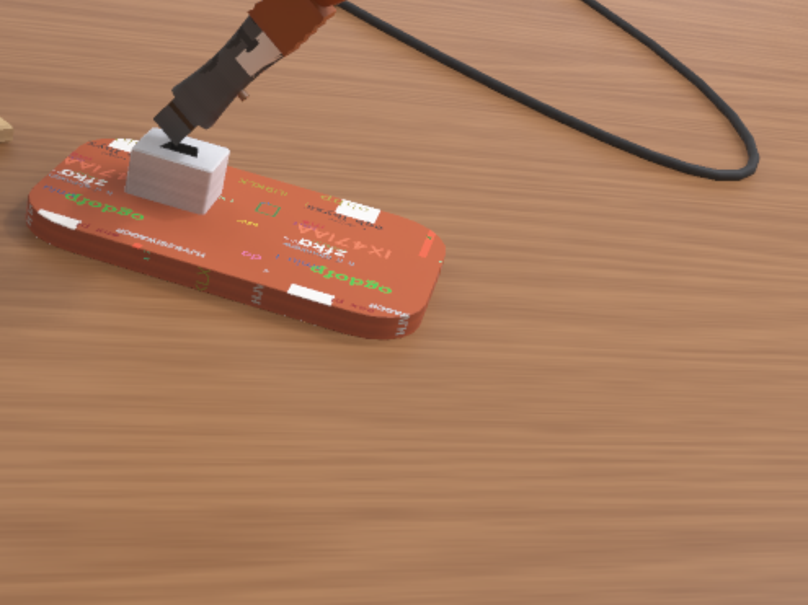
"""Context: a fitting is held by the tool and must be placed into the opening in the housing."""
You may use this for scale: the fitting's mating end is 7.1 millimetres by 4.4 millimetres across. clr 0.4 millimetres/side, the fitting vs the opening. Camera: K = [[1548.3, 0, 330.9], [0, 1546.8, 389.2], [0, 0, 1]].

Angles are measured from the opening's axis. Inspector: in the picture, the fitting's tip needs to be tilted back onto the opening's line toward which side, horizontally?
Right

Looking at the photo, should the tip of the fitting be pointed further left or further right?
It should be pointed further right.

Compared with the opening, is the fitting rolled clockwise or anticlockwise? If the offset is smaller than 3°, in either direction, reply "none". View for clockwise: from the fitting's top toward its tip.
Clockwise

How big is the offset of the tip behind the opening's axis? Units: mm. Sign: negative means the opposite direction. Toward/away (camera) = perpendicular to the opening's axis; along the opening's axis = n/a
+3

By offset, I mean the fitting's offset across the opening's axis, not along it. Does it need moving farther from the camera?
No.

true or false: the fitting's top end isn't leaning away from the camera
true

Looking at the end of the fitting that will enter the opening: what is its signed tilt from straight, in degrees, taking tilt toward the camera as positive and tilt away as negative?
-13.7°
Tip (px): (168, 129)
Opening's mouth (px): (181, 148)
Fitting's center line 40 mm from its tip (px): (302, 2)
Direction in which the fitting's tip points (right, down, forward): [-0.68, 0.51, 0.52]
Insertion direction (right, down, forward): [-0.21, 0.85, 0.49]
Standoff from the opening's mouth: 2 mm
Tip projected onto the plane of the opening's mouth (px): (167, 139)
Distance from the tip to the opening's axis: 5 mm
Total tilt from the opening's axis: 33.6°
